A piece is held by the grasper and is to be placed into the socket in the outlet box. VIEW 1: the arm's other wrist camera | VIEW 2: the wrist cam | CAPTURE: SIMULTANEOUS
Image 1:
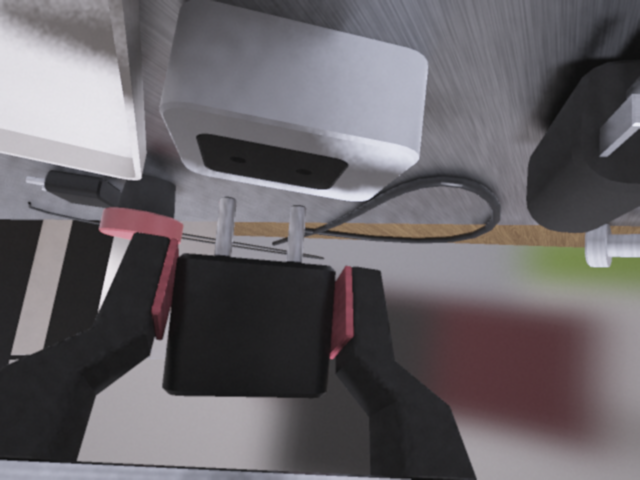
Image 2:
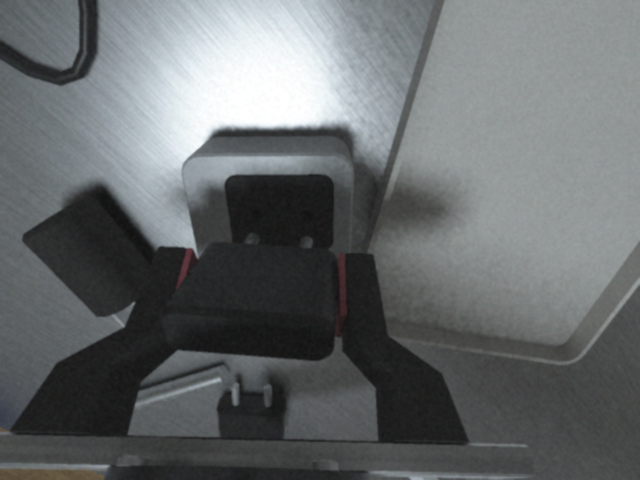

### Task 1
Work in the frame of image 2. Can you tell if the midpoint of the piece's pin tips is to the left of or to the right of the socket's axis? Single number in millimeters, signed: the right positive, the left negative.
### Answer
+1.4
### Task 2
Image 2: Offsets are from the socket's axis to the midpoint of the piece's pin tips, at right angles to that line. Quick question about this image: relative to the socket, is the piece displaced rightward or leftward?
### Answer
It's displaced rightward.
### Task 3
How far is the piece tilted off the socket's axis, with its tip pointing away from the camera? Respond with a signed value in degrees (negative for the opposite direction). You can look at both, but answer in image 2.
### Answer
+1
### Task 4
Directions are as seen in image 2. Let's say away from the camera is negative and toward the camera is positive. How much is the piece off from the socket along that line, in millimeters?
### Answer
-3.8 mm
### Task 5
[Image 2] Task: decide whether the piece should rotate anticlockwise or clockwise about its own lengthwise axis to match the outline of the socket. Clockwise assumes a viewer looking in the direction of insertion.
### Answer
Anticlockwise
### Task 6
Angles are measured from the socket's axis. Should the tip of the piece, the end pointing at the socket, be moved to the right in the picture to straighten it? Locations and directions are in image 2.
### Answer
No
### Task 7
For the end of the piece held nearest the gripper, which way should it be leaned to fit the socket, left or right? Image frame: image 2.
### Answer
right
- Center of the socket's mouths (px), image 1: (271, 166)
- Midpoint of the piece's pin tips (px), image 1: (264, 202)
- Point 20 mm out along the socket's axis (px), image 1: (260, 234)
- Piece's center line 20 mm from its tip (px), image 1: (257, 275)
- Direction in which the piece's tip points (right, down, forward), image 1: [0.07, -0.99, 0.12]
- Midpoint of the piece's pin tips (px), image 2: (280, 239)
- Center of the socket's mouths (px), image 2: (281, 215)
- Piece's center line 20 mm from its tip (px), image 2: (269, 269)
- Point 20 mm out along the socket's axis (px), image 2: (275, 241)
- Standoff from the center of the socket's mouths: 11.7 mm
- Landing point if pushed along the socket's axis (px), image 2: (283, 224)
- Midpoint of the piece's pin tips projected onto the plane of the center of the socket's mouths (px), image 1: (270, 161)
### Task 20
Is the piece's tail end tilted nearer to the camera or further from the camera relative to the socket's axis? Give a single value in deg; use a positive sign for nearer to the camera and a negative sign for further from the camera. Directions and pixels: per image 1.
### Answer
-2
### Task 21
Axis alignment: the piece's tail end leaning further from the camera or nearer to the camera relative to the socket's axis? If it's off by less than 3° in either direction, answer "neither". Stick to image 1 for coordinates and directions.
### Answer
neither
